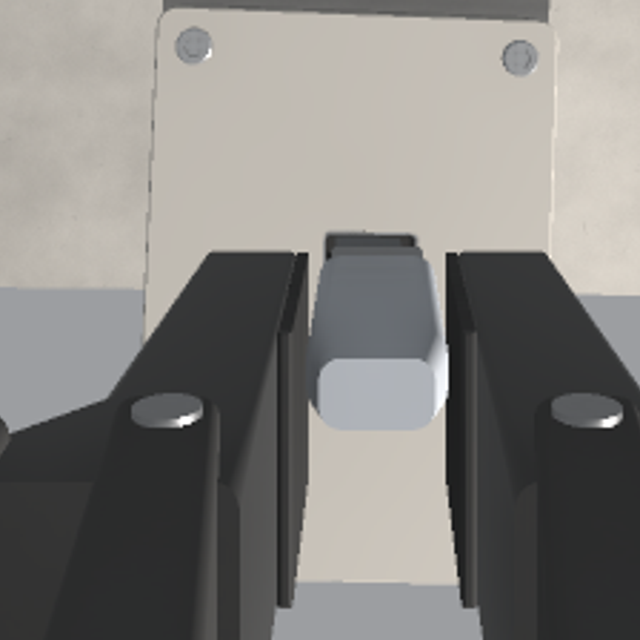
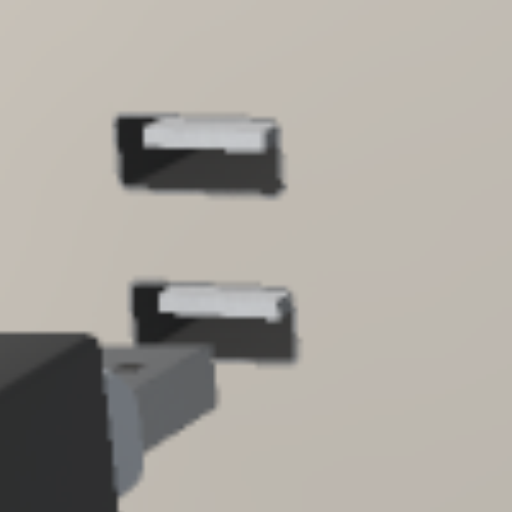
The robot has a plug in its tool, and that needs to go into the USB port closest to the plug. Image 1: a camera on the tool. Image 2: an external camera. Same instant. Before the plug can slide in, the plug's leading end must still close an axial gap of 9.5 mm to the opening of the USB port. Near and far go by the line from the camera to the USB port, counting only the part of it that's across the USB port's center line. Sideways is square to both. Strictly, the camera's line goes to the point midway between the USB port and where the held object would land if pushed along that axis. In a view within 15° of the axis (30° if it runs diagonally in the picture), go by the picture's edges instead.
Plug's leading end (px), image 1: (377,263)
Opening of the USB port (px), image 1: (370,253)
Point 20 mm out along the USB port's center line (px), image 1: (376,288)
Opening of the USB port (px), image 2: (213,322)
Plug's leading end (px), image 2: (137,375)
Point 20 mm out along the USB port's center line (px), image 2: (59,418)
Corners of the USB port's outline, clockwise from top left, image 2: (131,283), (290,291), (295,362), (137,352)
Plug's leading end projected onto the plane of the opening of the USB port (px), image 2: (207,331)
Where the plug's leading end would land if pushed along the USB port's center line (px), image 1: (374,248)
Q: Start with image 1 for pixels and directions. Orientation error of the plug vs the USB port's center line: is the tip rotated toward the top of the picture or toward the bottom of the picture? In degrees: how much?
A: Up, 2 deg
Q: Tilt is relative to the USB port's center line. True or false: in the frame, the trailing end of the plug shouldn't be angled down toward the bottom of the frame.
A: True
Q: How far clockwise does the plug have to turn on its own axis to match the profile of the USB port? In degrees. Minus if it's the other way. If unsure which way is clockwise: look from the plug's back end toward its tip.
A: 2
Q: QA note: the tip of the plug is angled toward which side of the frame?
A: Right
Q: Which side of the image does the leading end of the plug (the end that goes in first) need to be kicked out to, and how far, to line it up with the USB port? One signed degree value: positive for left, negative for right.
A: 2°
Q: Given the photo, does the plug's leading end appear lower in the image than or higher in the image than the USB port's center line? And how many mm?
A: Higher, 1 mm
